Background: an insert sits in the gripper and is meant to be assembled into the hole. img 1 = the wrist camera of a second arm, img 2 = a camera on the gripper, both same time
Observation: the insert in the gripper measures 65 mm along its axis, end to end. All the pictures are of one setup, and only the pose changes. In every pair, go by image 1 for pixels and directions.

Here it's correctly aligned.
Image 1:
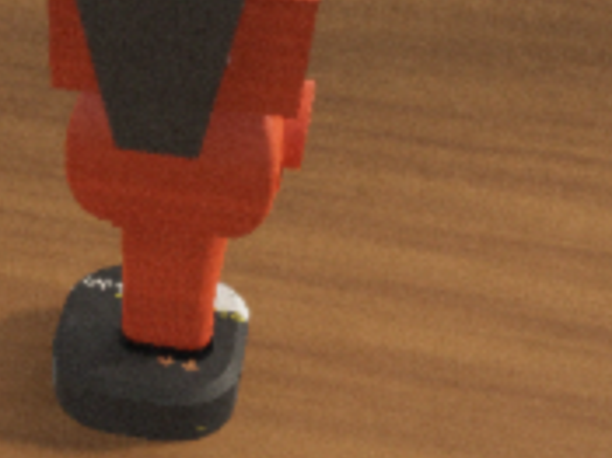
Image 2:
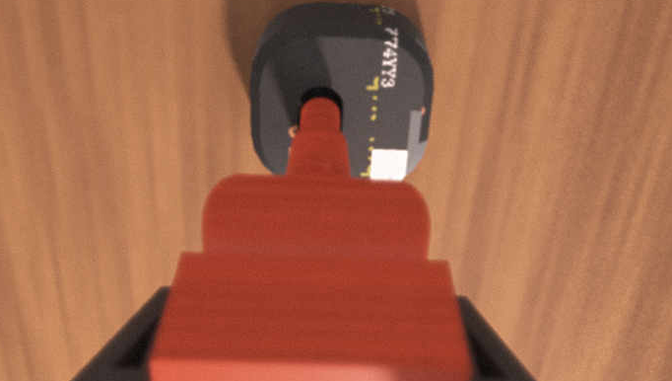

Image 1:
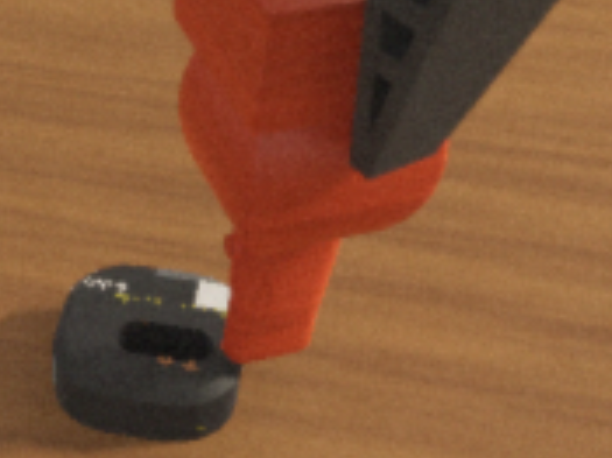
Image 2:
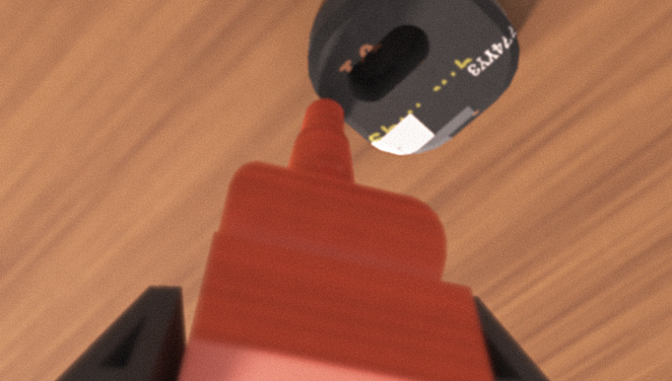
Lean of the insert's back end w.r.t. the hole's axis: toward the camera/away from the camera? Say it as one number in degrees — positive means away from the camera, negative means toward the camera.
0

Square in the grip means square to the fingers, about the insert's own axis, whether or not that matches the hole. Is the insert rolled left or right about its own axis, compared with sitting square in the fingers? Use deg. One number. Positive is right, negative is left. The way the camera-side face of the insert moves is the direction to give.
-13

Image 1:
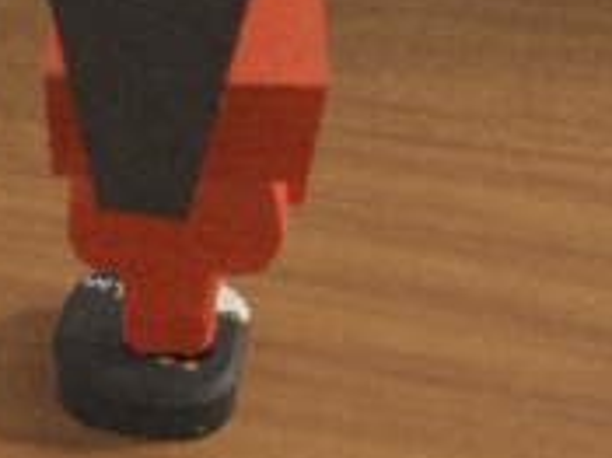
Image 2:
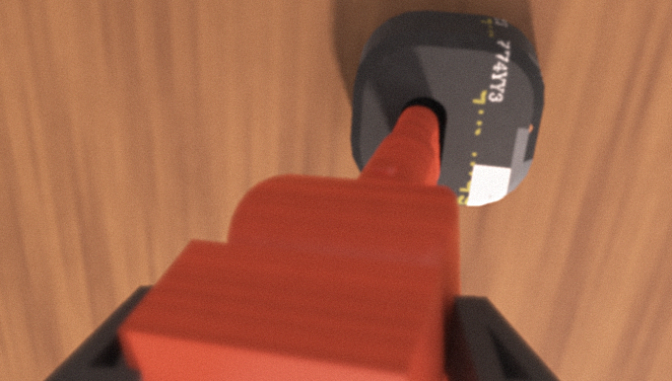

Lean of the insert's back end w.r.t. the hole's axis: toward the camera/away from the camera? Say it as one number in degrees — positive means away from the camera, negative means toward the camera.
-10

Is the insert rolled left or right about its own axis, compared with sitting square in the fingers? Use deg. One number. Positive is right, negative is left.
8

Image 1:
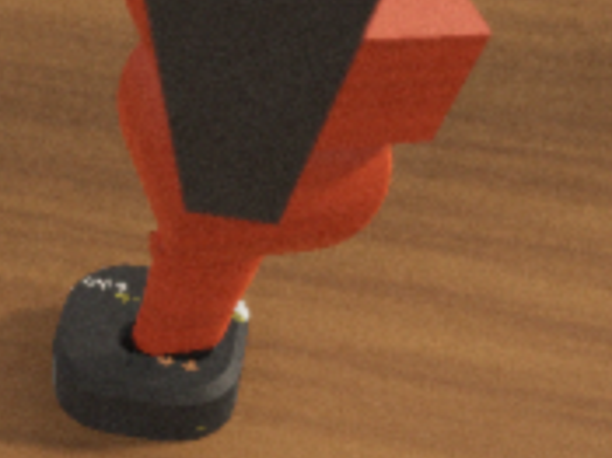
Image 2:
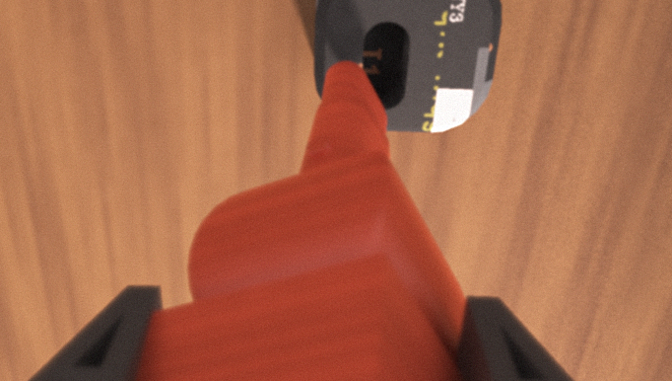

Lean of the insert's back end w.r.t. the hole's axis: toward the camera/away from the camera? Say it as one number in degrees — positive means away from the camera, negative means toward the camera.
-6

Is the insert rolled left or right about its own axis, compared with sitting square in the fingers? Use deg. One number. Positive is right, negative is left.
28

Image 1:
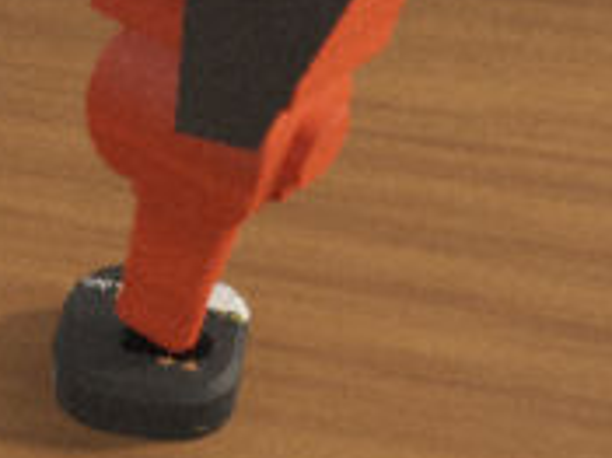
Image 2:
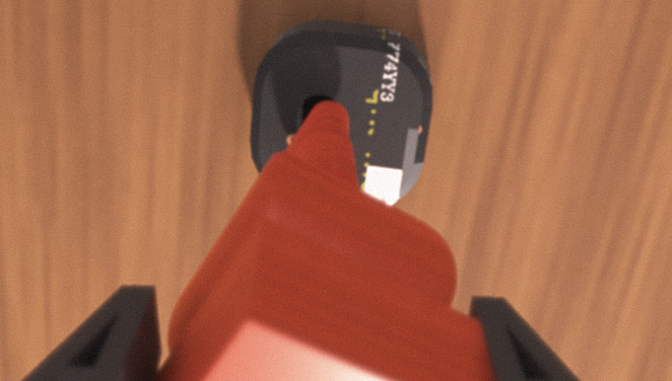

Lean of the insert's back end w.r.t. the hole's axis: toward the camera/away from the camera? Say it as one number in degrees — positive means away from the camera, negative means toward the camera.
5

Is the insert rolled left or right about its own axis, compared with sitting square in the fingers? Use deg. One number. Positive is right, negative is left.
-29
